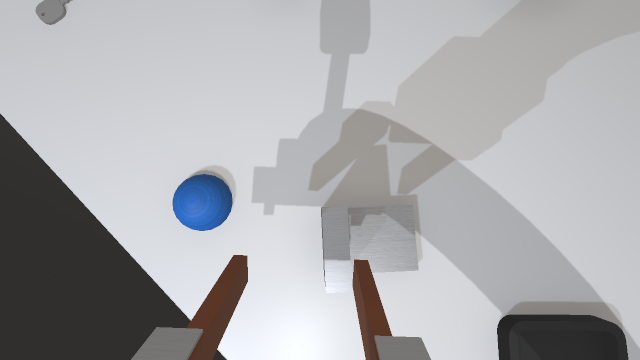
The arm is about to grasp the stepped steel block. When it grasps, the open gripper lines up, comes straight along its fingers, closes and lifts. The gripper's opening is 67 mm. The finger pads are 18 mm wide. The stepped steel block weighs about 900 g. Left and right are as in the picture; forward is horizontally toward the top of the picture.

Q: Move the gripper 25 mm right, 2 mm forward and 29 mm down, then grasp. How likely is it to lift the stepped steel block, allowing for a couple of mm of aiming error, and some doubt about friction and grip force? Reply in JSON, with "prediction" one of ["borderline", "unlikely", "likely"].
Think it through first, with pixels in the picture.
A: Open fingertips: (291, 257) and (381, 261)
Their height above the table: 51 mm
Way in: clear.
The fingers overlap it by 21 mm from their tips.
Width at the pads: 19 mm
Once gripped, the pads press on it head-on.
Weight: about 900 g
Center of mass: (352, 241)
The pads can hold that.
Answer: {"prediction": "likely"}

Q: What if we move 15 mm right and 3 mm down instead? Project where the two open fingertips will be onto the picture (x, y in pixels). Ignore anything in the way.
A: (272, 267) and (375, 271)

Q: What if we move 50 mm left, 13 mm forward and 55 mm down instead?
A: (204, 240) and (284, 243)

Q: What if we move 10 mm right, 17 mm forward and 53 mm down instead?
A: (276, 234) and (356, 238)

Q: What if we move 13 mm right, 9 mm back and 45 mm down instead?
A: (278, 269) and (362, 272)

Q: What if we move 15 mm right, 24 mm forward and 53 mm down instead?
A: (282, 227) and (362, 230)

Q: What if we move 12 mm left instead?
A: (229, 268) and (334, 272)

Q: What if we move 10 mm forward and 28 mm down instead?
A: (257, 247) and (348, 250)

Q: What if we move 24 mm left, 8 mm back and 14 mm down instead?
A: (217, 276) and (316, 280)
